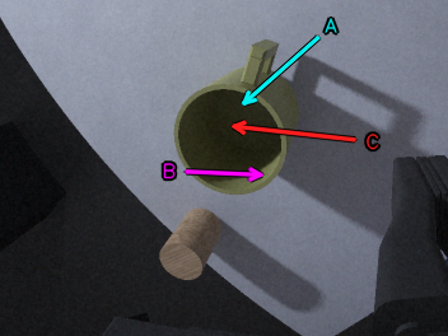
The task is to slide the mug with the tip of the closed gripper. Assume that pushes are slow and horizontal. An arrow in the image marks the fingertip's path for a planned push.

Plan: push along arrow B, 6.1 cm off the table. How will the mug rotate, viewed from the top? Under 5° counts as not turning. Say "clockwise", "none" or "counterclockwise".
counterclockwise
